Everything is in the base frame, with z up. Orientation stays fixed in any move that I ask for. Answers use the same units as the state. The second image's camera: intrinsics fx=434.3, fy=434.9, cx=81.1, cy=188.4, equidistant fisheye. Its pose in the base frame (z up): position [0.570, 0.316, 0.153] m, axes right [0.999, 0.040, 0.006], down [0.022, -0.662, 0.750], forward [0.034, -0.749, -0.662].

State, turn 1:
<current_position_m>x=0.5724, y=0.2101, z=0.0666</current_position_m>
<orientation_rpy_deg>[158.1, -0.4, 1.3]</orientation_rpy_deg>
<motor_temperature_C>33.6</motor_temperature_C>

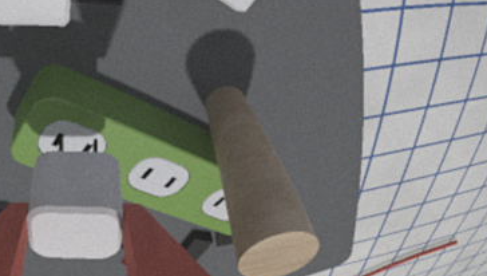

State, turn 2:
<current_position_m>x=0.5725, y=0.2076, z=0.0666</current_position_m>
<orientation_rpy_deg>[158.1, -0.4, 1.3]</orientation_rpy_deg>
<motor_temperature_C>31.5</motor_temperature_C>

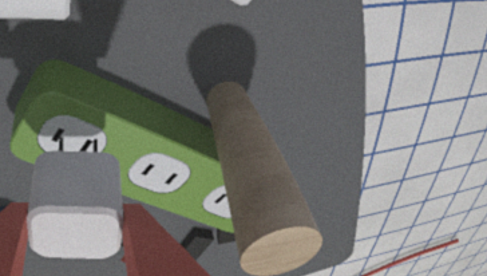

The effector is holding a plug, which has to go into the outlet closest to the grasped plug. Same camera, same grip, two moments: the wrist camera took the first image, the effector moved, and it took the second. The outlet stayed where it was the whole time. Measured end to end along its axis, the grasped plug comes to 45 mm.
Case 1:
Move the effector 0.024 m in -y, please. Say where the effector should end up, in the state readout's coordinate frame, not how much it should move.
x=0.5725, y=0.1836, z=0.0666
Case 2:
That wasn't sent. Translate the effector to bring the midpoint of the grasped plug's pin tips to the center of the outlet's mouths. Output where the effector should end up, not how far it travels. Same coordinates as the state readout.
x=0.5702, y=0.2019, z=0.0585
